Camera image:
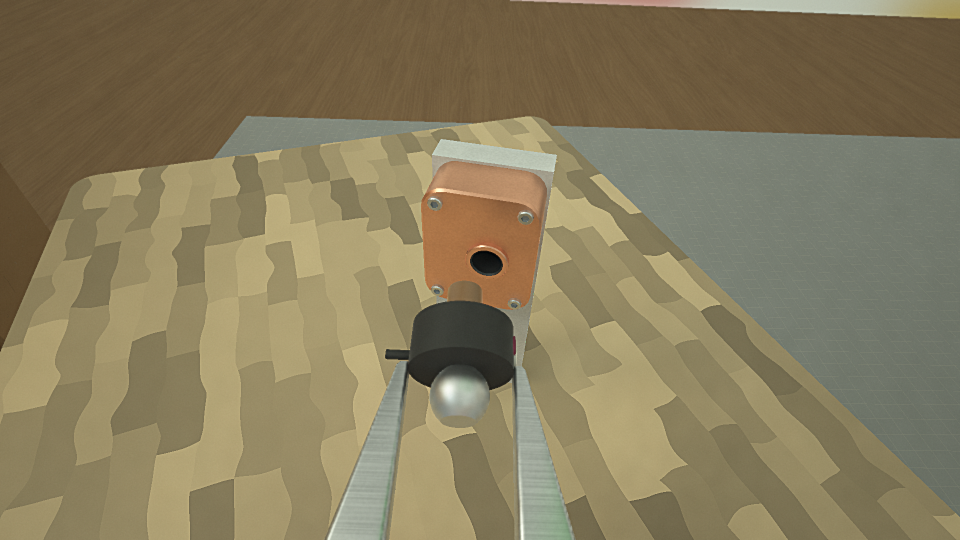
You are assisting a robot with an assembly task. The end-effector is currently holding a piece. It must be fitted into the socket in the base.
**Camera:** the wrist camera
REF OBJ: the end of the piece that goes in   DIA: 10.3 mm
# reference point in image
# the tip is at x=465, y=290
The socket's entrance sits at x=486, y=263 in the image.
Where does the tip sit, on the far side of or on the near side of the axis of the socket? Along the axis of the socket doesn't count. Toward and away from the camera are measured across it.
Near side
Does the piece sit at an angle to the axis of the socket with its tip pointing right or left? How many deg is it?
Left, 12 degrees
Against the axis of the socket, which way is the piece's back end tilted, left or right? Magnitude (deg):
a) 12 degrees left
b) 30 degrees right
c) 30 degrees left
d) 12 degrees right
d
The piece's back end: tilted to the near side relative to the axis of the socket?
No
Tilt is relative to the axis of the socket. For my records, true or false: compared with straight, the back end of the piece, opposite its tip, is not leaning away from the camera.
False
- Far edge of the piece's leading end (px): x=462, y=299
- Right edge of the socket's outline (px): x=500, y=267
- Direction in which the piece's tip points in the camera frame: [0.02, -0.80, 0.60]
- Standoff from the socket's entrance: 28.4 mm
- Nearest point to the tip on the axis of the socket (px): x=468, y=321
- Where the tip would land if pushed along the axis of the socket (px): x=484, y=232
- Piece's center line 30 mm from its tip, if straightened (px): x=438, y=372
